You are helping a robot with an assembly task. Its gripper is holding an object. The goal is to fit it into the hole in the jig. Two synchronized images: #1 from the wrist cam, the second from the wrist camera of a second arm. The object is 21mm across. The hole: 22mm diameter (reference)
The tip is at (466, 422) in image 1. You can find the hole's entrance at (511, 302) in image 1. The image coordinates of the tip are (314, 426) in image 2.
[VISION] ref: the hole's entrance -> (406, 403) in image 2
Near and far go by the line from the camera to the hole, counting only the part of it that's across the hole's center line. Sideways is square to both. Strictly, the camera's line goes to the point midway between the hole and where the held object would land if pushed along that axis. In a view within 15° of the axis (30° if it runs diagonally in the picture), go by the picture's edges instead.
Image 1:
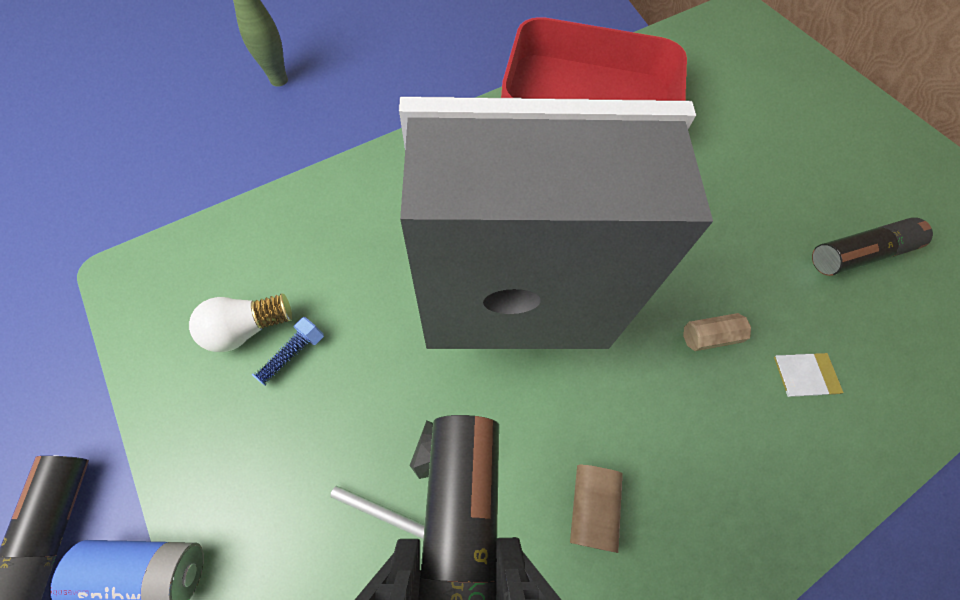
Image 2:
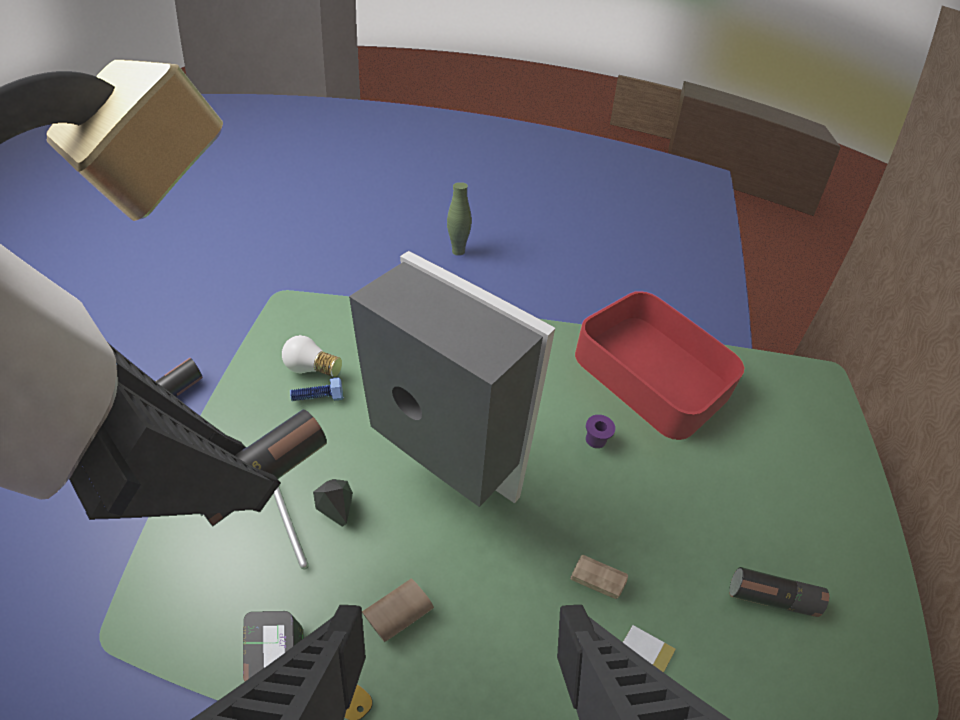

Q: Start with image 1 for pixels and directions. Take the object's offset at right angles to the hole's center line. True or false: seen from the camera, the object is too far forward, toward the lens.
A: True

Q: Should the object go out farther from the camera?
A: Yes

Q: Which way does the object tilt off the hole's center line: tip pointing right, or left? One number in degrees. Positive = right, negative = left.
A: 3
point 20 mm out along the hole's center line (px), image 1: (514, 351)
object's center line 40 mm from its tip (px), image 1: (458, 567)
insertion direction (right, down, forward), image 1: [-0.01, -0.90, 0.44]
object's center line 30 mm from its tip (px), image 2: (266, 460)
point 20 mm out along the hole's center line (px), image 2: (380, 425)
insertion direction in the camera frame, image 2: [0.62, -0.54, 0.57]
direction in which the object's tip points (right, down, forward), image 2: [0.66, -0.49, 0.57]
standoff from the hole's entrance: 47.4 mm
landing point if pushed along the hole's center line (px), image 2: (381, 373)
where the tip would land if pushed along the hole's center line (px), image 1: (466, 289)

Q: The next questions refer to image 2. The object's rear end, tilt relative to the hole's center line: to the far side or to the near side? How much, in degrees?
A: 0°

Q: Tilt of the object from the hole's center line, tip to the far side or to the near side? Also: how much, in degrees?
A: 0°
